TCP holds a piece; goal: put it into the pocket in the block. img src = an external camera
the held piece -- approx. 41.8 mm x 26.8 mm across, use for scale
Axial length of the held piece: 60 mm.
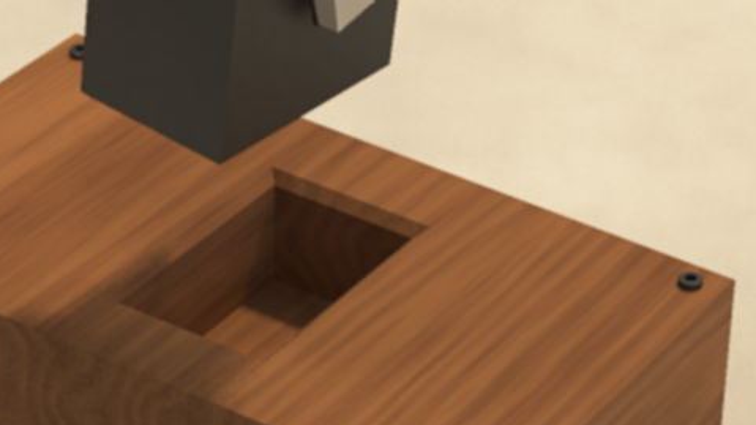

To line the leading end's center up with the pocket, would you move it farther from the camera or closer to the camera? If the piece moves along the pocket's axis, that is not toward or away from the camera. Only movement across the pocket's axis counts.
Farther
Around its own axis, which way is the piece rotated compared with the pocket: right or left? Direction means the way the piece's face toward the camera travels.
Left
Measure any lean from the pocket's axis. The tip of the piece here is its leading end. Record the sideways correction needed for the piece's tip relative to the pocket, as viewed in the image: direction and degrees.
Right, 6°
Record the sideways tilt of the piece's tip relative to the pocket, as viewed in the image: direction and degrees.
Left, 6°
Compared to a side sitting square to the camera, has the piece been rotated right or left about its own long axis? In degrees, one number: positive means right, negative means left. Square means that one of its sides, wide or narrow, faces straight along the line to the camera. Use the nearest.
-36
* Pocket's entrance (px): x=268, y=260
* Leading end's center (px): x=238, y=82
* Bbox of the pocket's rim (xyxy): [117, 175, 413, 351]
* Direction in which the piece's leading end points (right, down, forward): [-0.18, 0.79, 0.59]
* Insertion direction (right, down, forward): [-0.08, 0.80, 0.60]
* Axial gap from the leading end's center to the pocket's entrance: 36.5 mm
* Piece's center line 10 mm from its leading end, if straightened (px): x=237, y=25
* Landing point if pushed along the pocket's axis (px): x=241, y=279
